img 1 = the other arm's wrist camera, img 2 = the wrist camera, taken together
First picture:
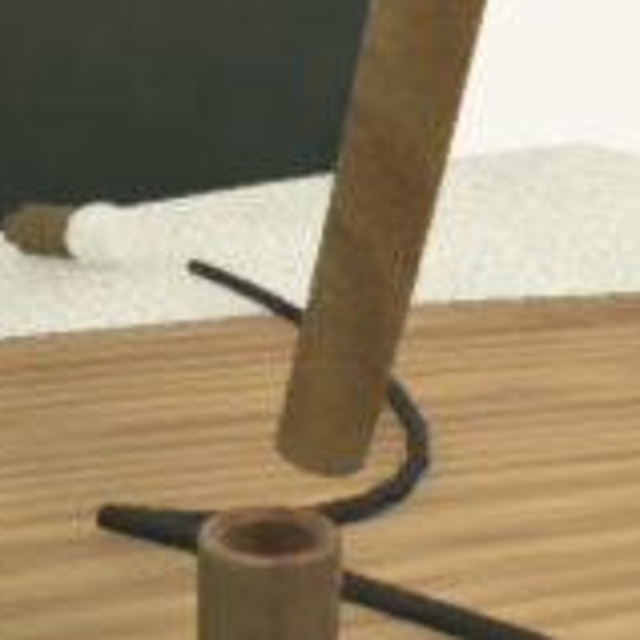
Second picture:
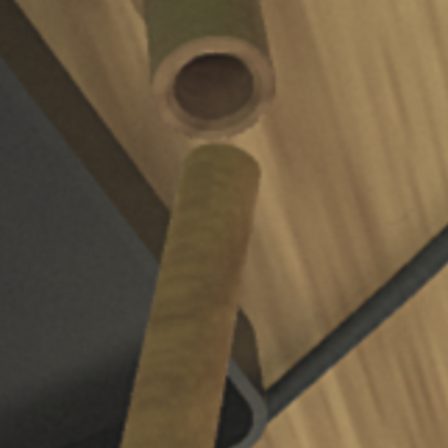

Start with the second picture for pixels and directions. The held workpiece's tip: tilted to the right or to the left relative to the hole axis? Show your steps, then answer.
Tip at [221, 170]
30 mm back along its center line: [181, 377]
If it were straight, that would be at [246, 344]
The difference has a component of 70.7 px to the left
At about 9.36 px/mm, that's 70.7 / 9.36 = 7.6 mm
Its back end leans asin(7.6 / 30) = 15° that way, so its tip points to the right
Answer: Right
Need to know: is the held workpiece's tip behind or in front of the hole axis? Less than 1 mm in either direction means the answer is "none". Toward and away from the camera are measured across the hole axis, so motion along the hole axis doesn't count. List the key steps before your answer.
The second picture: tip at [221, 170], hole at [214, 91]
The first picture: tip at [320, 449], hole at [269, 531]
Let g be the gap along the axis, d the offset away from the second picture's camera, and s the offset to the right in the second picture
s ≈ -0.5 mm
In the second picture it looks 9.4 mm out along the axis: 0.57 g + 0.82 d = 9.4
In the first picture it looks 8.3 mm out along the axis: 0.91 g + 0.05 d + 0.41 s = 8.3
Solving: g = 9.1 mm, d = 5.2 mm
Answer: Behind
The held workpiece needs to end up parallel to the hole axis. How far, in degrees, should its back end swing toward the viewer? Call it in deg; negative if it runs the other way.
10
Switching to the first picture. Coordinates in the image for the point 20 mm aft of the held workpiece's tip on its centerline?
[364, 275]
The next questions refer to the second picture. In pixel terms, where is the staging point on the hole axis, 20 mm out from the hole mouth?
[229, 193]
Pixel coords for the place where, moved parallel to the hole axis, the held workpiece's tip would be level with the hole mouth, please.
[215, 125]
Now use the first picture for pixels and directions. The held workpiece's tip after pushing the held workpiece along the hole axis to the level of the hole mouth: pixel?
[319, 531]
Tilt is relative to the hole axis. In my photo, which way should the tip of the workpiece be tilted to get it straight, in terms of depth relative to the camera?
Toward the camera
